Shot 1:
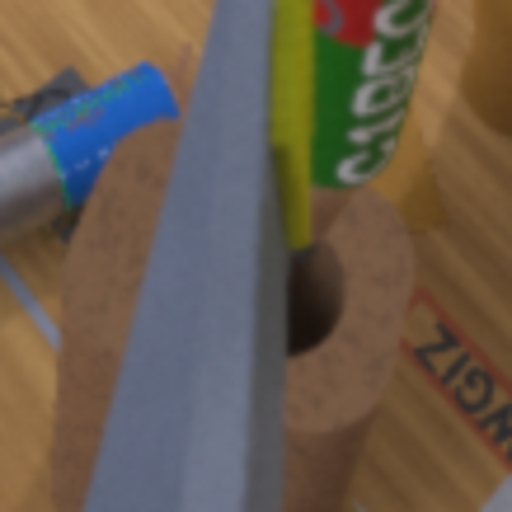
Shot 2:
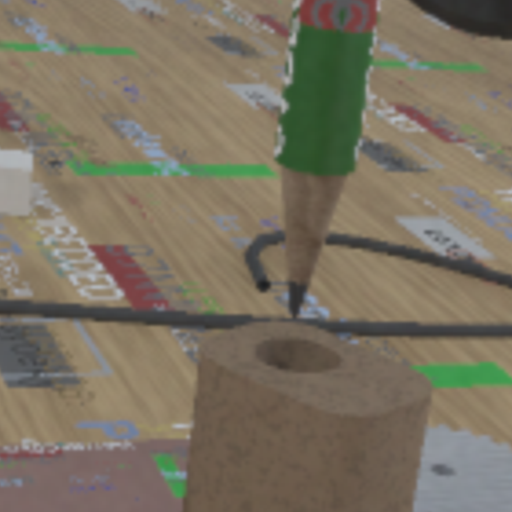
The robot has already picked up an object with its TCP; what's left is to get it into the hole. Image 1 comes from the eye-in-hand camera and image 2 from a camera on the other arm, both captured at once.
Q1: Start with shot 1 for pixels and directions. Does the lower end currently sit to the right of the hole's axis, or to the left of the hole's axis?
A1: Right
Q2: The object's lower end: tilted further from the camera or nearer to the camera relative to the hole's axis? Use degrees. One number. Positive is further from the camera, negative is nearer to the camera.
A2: -1
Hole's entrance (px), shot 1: (279, 284)
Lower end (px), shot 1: (301, 257)
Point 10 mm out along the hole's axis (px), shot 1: (290, 241)
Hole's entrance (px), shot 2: (297, 355)
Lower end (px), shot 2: (294, 315)
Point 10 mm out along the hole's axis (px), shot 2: (304, 301)
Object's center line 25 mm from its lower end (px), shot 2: (313, 176)
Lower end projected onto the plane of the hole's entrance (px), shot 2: (289, 352)
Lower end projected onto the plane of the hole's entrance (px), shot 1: (293, 285)
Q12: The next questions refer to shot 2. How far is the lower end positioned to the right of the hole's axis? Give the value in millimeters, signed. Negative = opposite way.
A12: -1.4
